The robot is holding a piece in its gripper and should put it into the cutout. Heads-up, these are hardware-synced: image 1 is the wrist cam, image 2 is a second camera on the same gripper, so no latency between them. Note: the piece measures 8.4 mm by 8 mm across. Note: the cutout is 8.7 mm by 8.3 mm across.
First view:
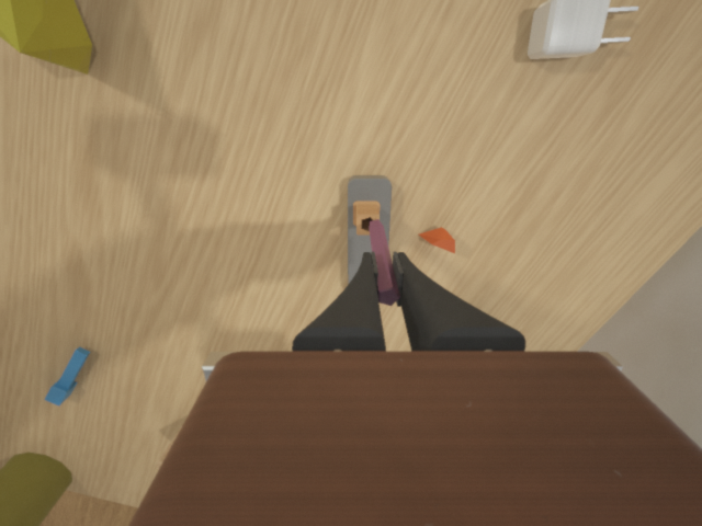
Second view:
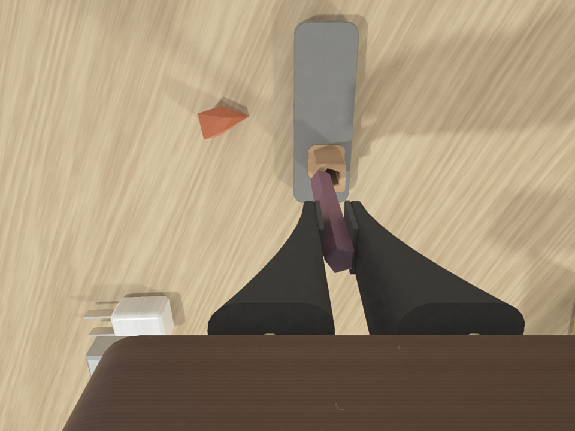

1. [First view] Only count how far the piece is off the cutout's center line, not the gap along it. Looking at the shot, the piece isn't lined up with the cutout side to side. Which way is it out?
Right
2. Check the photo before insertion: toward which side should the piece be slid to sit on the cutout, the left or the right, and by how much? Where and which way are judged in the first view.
The left, 4.2 mm
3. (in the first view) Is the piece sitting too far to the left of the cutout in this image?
No
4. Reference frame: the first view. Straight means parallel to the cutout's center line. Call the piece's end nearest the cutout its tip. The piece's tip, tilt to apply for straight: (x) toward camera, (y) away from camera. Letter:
y
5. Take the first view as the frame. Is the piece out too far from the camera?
Yes
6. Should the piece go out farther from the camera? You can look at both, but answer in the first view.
No
